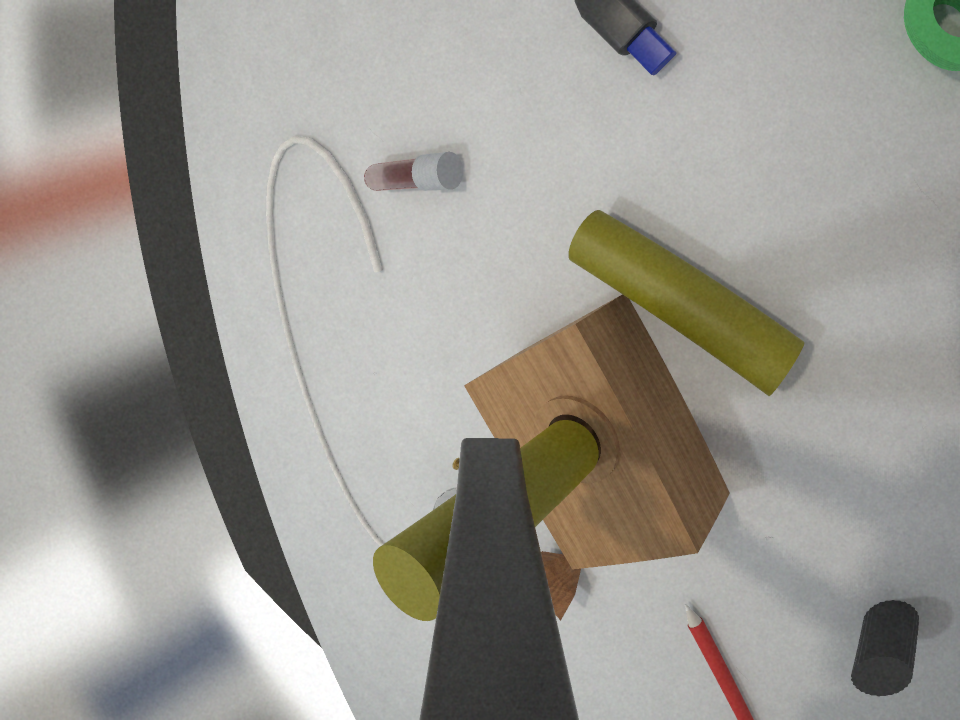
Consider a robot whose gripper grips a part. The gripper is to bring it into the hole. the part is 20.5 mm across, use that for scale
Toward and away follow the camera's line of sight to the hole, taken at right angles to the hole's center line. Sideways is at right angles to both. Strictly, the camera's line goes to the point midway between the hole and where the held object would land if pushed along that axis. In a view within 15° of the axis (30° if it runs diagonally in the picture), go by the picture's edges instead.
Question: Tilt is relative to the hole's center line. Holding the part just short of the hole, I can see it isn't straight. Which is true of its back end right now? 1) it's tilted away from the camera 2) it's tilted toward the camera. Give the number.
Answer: 2
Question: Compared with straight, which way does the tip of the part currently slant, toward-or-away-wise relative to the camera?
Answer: Away from the camera
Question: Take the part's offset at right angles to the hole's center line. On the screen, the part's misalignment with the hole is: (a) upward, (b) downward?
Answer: (b) downward
